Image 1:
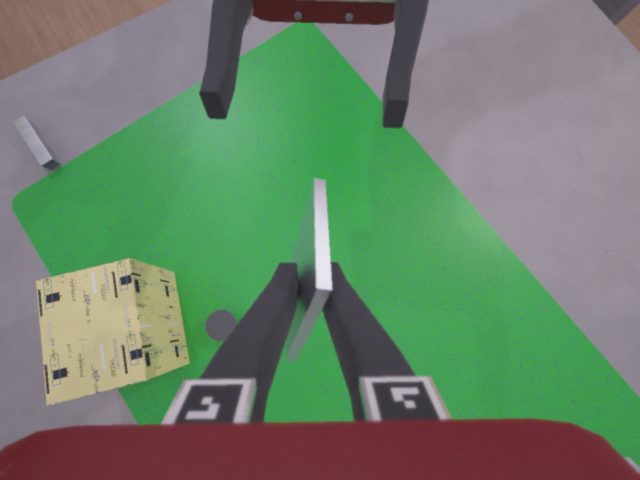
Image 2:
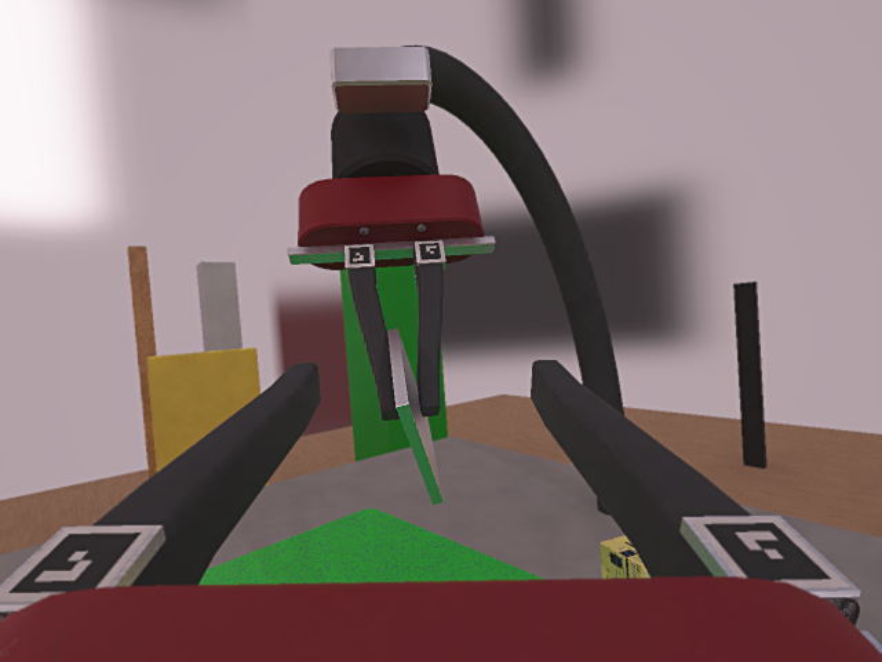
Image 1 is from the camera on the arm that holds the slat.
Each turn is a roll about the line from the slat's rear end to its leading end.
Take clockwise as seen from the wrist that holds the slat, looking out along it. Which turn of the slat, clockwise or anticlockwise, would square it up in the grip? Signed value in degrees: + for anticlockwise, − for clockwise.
13
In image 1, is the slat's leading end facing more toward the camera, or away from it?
away
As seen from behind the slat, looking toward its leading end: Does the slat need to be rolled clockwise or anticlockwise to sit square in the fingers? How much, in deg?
anticlockwise, 13°
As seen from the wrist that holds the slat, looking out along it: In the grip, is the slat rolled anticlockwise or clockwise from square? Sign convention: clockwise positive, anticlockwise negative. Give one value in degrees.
13
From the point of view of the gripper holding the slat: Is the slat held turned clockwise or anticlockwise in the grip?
clockwise
